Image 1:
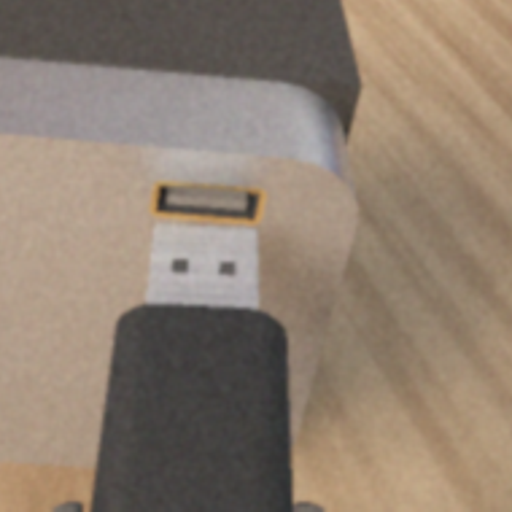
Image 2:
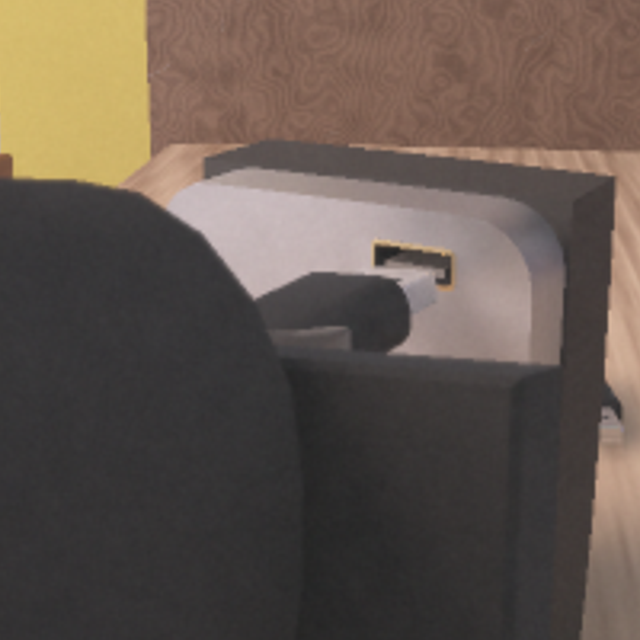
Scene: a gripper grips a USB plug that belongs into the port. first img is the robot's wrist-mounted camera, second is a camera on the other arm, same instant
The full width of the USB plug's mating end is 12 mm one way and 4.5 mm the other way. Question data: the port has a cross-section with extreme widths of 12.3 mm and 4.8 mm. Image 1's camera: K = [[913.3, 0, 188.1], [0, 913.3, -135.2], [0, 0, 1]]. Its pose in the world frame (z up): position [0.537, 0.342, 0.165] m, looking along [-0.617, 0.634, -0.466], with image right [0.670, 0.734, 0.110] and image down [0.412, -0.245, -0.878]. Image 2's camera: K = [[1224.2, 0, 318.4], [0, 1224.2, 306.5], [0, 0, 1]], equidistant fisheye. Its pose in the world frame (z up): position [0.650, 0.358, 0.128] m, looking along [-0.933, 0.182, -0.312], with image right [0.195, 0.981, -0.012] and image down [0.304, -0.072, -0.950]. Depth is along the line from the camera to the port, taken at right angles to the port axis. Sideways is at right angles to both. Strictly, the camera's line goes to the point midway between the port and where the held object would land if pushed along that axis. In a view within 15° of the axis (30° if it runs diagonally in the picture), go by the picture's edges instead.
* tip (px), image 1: (205, 237)
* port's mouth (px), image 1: (207, 202)
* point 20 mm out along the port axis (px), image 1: (210, 359)
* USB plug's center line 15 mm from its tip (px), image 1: (199, 359)
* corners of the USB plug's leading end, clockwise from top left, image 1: (154, 222), (257, 227), (256, 252), (155, 247)
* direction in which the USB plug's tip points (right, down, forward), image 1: [0.06, -0.49, 0.87]
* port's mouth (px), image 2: (412, 265)
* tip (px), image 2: (400, 283)
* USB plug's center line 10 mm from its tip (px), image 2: (362, 303)
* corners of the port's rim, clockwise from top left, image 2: (374, 243), (451, 254), (450, 287), (374, 275)
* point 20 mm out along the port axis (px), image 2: (342, 302)
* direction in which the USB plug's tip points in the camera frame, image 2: [0.56, -0.29, 0.77]
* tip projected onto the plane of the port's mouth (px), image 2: (411, 277)
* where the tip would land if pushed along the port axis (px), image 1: (205, 213)
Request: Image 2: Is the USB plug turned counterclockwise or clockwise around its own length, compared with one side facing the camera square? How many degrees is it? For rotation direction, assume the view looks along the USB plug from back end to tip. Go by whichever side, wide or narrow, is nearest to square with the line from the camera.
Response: clockwise, 27 degrees
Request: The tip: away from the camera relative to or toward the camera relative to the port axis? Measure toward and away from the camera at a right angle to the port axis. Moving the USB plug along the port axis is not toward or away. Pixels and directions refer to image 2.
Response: away
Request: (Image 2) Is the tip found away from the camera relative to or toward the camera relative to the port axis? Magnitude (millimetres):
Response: away, 1 mm
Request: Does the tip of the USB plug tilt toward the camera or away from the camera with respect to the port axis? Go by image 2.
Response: toward
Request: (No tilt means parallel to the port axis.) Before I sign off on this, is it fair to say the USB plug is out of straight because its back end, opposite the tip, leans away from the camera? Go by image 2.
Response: Yes
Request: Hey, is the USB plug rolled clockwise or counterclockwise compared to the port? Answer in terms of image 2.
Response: counterclockwise
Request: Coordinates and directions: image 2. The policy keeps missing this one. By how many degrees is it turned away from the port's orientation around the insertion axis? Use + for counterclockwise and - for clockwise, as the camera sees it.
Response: 6°
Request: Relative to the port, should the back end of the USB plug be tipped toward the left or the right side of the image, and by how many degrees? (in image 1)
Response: Toward the right side, 3 degrees
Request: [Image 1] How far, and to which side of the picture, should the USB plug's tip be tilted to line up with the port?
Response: 3° to the left
